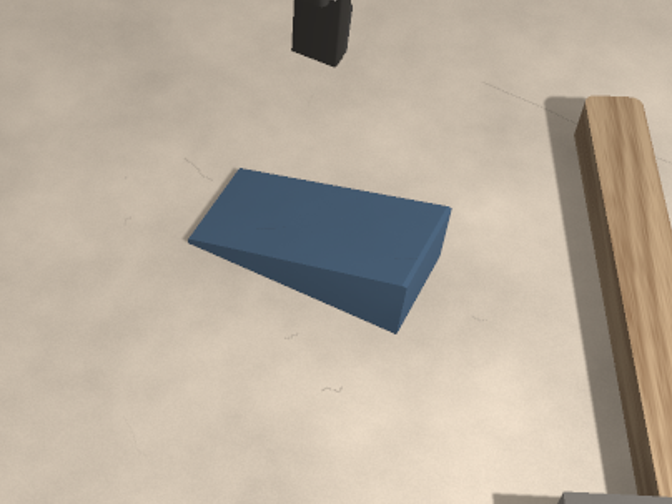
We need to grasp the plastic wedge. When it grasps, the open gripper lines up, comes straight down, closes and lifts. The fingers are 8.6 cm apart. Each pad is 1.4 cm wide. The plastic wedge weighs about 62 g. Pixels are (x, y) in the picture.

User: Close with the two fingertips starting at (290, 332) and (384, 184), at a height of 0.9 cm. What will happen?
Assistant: It's held firmly, and lifts cleanly.
